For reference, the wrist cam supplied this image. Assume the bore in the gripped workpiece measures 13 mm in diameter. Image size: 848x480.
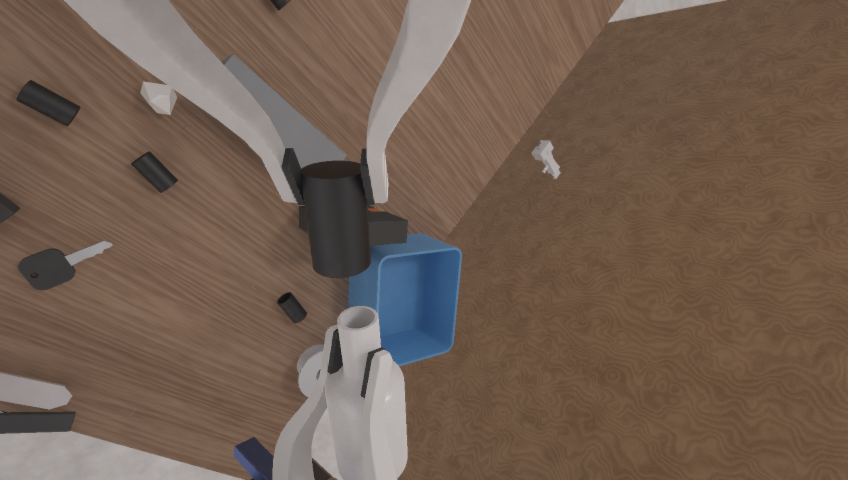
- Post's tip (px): (357, 317)
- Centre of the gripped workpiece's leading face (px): (342, 263)
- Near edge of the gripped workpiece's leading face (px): (343, 278)
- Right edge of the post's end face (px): (378, 314)
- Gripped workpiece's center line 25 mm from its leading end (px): (333, 174)
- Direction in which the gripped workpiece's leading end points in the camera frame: [-0.01, 0.89, 0.45]
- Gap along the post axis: 19.7 mm
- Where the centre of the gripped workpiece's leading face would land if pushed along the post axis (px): (349, 321)
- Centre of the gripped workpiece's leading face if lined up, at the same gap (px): (351, 260)
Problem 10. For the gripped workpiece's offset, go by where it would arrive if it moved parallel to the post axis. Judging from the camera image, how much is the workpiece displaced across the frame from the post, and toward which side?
2.7 mm toward the left
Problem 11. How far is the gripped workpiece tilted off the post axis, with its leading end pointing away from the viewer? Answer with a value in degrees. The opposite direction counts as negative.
-1
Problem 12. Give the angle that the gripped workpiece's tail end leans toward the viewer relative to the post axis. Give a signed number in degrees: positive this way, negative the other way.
-1
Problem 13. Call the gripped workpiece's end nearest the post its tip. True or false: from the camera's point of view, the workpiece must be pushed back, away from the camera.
True
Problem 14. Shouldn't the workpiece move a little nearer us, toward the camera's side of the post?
No
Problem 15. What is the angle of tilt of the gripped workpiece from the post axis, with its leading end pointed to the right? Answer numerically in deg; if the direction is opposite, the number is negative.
-1
